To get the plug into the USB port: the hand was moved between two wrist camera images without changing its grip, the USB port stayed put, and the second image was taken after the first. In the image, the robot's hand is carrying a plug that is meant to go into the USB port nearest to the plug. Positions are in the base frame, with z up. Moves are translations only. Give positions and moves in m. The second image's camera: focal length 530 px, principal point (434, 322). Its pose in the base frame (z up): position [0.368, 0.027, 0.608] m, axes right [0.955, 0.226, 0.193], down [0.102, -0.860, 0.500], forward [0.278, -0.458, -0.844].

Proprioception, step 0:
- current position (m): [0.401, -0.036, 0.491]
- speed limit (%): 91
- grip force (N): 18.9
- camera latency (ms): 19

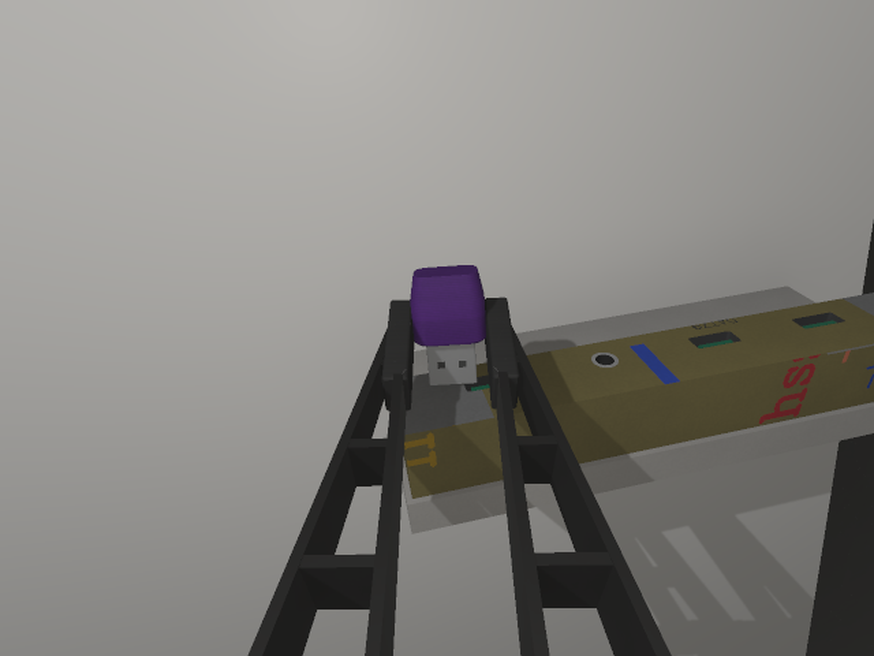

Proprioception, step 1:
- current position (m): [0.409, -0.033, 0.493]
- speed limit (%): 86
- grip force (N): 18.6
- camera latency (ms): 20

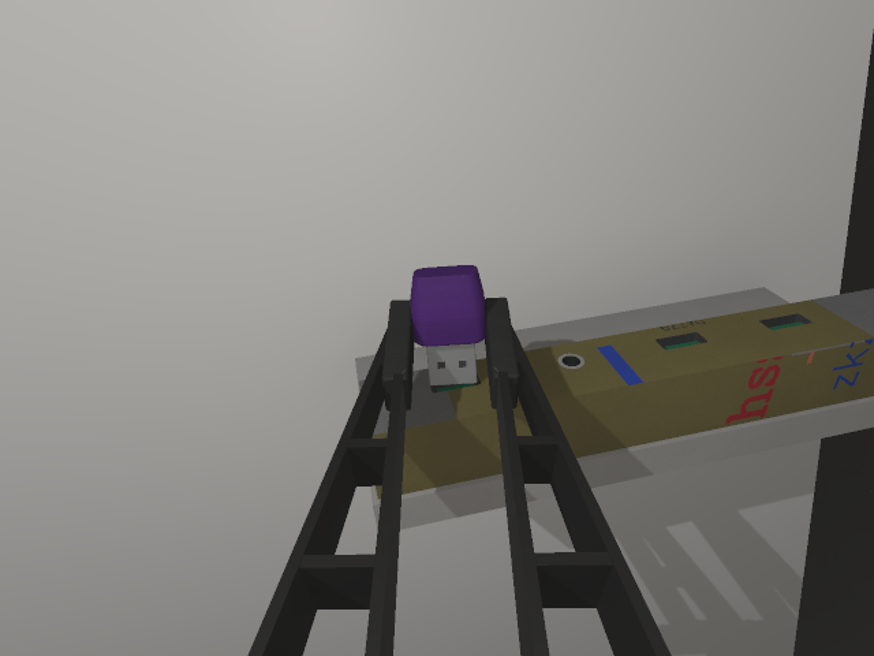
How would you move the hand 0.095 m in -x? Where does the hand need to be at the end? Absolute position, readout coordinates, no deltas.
[0.314, -0.033, 0.493]
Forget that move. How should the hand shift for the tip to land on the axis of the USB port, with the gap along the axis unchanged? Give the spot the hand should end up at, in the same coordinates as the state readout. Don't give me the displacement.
[0.409, -0.033, 0.493]
